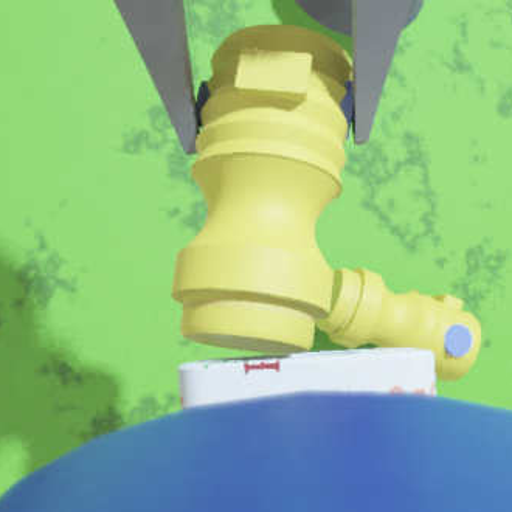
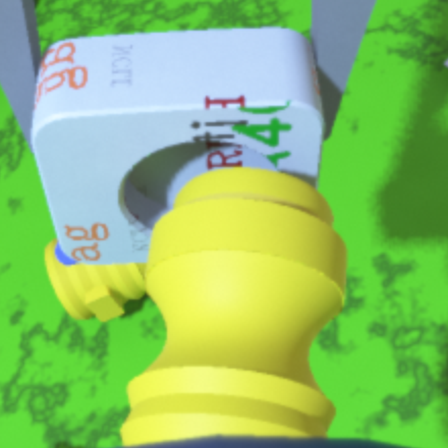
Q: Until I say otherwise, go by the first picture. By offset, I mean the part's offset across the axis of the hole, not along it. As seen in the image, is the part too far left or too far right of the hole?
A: Too far left
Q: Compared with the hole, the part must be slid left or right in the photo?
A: Right
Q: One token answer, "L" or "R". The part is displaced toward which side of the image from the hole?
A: L
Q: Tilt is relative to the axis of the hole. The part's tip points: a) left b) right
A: a
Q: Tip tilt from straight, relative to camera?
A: 8° toward the camera.
